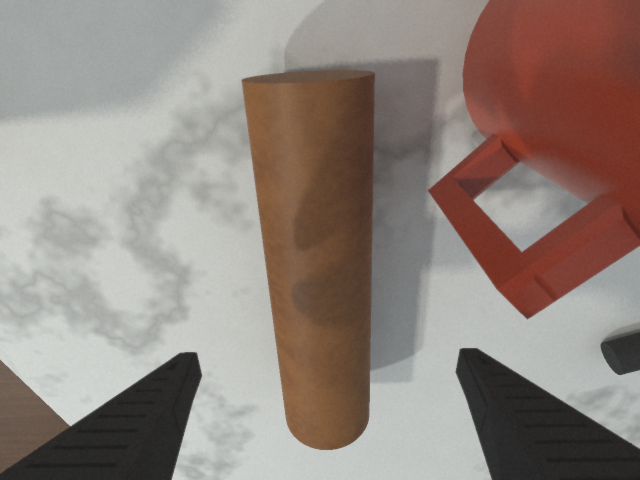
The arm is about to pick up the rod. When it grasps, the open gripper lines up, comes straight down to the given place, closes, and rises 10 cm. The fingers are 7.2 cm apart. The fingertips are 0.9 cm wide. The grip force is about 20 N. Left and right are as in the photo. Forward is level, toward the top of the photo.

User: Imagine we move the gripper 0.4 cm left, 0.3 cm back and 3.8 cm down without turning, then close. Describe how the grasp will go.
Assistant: It slips out of the fingers as they lift.

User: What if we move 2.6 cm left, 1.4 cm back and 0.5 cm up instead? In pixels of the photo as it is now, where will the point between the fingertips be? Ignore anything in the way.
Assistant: [236, 410]

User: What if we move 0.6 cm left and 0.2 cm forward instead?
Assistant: [304, 357]

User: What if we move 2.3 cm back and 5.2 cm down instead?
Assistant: [325, 312]

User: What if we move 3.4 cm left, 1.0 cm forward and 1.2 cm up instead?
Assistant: [186, 368]

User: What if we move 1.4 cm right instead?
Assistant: [377, 362]

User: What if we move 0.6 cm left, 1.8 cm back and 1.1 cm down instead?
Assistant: [307, 378]
